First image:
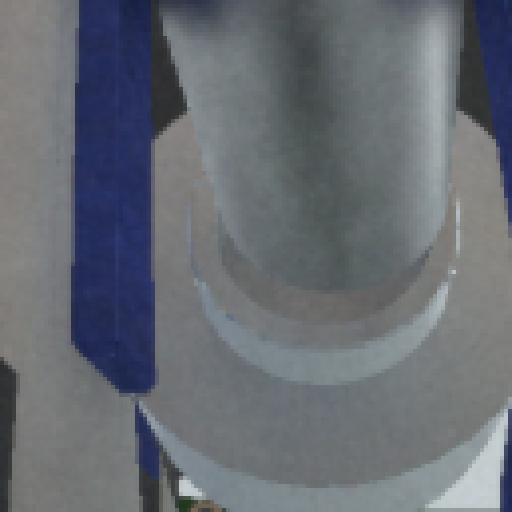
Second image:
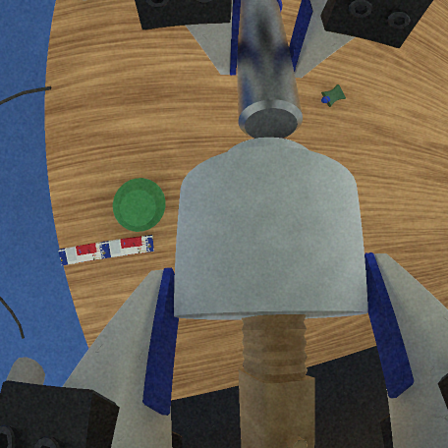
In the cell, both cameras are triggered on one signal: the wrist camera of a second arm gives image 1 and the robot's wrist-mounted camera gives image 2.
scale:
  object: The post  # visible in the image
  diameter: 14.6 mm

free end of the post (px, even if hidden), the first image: x=334, y=194
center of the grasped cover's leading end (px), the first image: x=323, y=221
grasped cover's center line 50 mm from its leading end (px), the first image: x=323, y=402
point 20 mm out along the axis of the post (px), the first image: x=346, y=301
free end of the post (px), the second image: x=271, y=125
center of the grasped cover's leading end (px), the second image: x=268, y=163
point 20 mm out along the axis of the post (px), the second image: x=278, y=203
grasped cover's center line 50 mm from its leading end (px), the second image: x=272, y=407
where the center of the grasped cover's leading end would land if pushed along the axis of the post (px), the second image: x=265, y=131
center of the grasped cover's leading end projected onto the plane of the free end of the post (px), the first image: x=316, y=164

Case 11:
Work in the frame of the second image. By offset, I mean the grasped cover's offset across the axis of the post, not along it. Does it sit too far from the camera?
Yes.

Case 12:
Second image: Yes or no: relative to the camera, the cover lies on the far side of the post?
Yes

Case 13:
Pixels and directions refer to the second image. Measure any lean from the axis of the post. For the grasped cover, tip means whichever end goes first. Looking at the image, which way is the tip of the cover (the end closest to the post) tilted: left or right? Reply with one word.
right

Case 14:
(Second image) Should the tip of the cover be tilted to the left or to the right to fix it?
The tip should be tilted to the left.

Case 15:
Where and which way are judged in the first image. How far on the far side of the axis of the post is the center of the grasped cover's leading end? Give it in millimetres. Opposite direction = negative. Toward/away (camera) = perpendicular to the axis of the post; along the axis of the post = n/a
2.3
